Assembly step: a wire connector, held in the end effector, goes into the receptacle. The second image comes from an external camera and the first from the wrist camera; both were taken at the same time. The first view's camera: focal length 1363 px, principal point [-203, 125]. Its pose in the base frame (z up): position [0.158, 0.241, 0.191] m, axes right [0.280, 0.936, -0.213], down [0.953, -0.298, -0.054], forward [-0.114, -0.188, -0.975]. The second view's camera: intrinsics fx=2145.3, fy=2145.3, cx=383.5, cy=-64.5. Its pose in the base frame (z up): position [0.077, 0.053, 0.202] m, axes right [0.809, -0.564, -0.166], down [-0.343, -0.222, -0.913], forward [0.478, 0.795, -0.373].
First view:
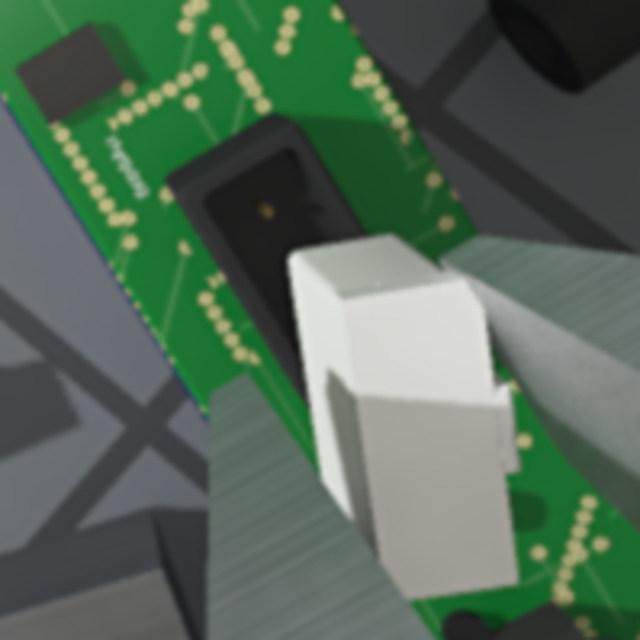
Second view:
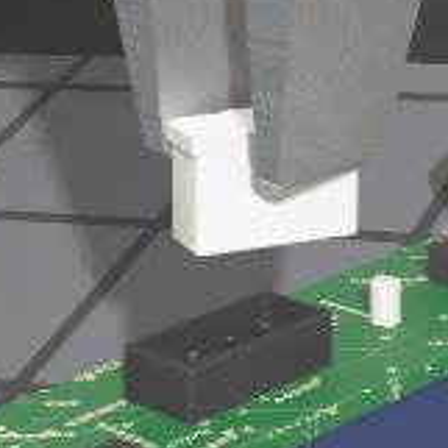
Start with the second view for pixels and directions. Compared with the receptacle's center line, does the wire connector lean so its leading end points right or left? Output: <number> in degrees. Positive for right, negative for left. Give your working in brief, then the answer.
Leading end at [265, 235]
10 mm back along its center line: [265, 155]
If it were straight, that would be at [263, 155]
The difference has a component of 2.1 px right
At about 8.43 px/mm, that's 2.1 / 8.43 = 0.2 mm
Its back end leans asin(0.2 / 10) = 1° that way, so its leading end points left
Final answer: -1

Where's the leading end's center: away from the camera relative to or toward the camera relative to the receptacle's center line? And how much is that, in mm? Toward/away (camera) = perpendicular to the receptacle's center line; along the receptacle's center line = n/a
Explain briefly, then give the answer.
The second view: leading end at [265, 235], receptacle at [229, 327]
The first view: leading end at [361, 368], receptacle at [309, 274]
Let g be the gap along the axis, d the offset away from the second view's camera, and s the offset to the right in the second view
s ≈ 4.4 mm
In the second view it looks 10.6 mm out along the axis: 0.93 g + 0.37 d = 10.6
In the first view it looks 7.7 mm out along the axis: 0.37 g + 0.8 d + 0.47 s = 7.7
Solving: g = 10.5 mm, d = 2.2 mm
Final answer: Away, 2.2 mm

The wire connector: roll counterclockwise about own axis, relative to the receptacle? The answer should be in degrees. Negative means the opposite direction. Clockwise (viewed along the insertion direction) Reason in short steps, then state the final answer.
Across its leading end, its midline runs from [183, 247] to [343, 224]
Matched to the receptacle, that would run from [201, 256] to [324, 216]
So it's rolled about 21° clockwise
Final answer: -21

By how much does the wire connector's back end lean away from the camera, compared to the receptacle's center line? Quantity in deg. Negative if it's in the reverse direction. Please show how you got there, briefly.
Leading end at [265, 235]
10 mm back along its center line: [265, 155]
If it were straight, that would be at [263, 155]
The difference has a component of 0.4 px away from the camera
At about 2.5 px/mm, that's 0.4 / 2.5 = 0.2 mm
Its back end leans asin(0.2 / 10) = 1° that way, so its leading end points toward the camera
Final answer: +1

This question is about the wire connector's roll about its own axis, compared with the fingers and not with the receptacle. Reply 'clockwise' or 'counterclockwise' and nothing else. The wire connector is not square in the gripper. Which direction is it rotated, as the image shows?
clockwise
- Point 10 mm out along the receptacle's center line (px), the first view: [346, 307]
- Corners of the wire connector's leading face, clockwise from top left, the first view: [287, 251], [398, 232], [433, 482], [325, 499]
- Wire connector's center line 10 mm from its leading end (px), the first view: [407, 418]
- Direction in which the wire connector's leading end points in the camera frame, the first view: [0.07, -0.18, 0.98]
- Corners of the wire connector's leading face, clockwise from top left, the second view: [169, 236], [328, 214], [359, 234], [197, 258]
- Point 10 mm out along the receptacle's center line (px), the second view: [228, 247]
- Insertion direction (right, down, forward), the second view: [0.00, 0.98, 0.20]
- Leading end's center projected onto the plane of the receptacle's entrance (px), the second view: [266, 319]
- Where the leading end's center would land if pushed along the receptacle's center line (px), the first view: [321, 327]
